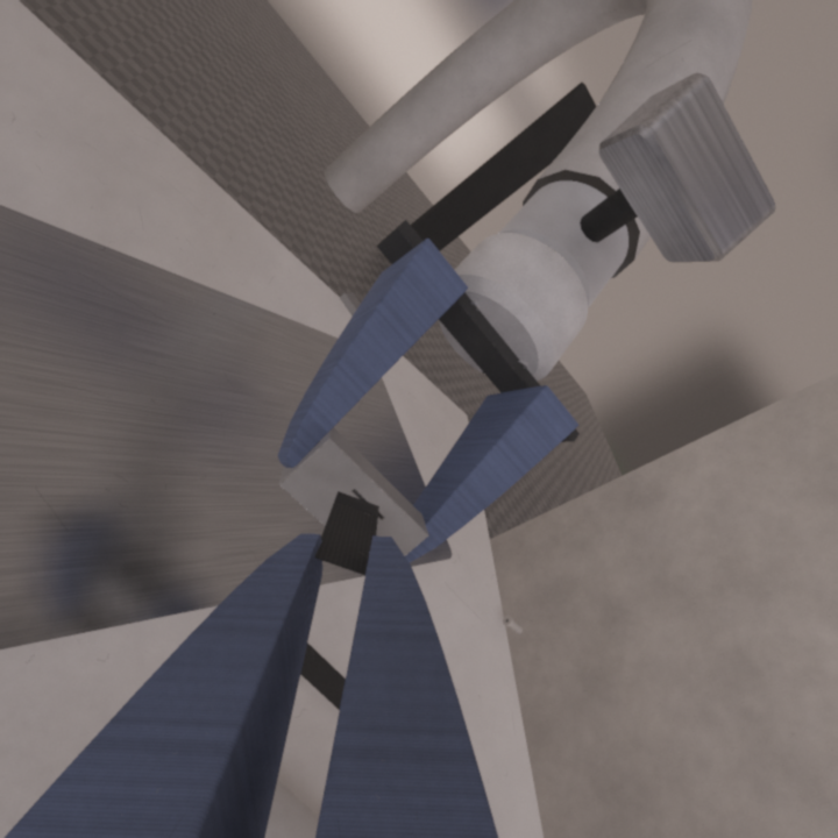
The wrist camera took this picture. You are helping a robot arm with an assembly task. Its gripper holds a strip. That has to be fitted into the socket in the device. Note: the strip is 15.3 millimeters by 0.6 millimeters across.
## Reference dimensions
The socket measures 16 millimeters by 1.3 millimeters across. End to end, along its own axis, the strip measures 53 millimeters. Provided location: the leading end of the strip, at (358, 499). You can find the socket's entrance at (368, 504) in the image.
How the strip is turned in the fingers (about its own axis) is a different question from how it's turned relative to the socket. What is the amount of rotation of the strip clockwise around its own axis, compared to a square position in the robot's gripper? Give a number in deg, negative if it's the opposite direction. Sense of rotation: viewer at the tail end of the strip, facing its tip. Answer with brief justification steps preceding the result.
Across its tip, its midline runs from (337, 491) to (378, 506)
Square in the fingers, that would run from (336, 498) to (380, 499)
So it's rolled about 20° clockwise
So: 20
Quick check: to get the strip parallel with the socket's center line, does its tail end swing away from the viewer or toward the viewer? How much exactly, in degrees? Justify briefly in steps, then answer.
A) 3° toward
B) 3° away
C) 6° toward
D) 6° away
If it were straight, the strip would be seen about 25° from end-on
It's seen about 19° from end-on
Its tail end leans 25 - 19 = 6° toward the viewer, so its tip points away from the viewer
So: D
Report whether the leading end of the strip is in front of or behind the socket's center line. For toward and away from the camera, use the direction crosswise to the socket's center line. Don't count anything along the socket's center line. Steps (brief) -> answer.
Tip at (358, 499), socket at (368, 504)
Gap along the axis ≈ 6.5 mm
Pushed straight in, it lands at (357, 491)
Its miss has a component of 14.1 px toward the viewer
Scale that way ≈ 2.54 px/mm
Offset = 14.1 / 2.54 = 5.6 mm
So: in front
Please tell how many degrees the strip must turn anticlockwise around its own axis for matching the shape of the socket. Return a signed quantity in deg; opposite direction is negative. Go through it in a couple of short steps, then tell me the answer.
Across its tip, its midline runs from (337, 491) to (378, 506)
Matched to the socket, that would run from (343, 483) to (373, 514)
So it's rolled about 27° anticlockwise
So: -27
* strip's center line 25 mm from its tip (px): (352, 525)
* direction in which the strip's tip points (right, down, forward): [-0.04, -0.17, 0.99]
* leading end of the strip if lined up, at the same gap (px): (369, 512)
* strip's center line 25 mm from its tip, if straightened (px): (361, 534)
